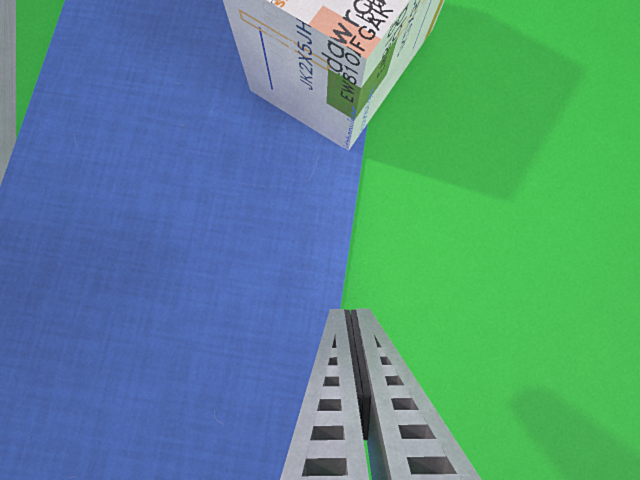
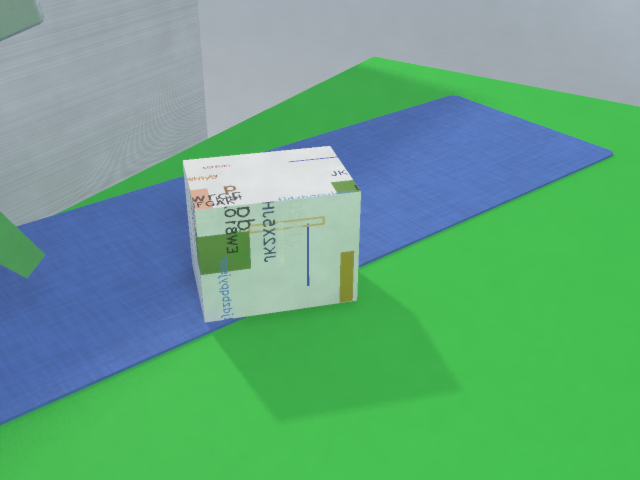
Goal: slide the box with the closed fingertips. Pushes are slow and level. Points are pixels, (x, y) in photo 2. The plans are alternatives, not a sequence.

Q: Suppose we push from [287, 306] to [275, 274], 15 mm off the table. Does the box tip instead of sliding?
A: No.

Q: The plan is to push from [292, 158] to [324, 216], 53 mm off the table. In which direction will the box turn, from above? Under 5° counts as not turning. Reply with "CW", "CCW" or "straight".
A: CW

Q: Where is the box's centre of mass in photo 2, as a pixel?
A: [270, 230]

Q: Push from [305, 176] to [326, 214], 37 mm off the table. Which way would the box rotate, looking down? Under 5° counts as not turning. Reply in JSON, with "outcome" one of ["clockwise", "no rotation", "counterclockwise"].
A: {"outcome": "clockwise"}

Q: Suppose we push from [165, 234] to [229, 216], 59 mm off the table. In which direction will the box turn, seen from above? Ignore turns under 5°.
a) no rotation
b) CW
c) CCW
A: a

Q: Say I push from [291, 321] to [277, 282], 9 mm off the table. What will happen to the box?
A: It slides along with almost no turn.

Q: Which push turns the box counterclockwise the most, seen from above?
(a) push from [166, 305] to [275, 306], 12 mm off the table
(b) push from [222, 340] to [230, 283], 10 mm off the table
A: (a)
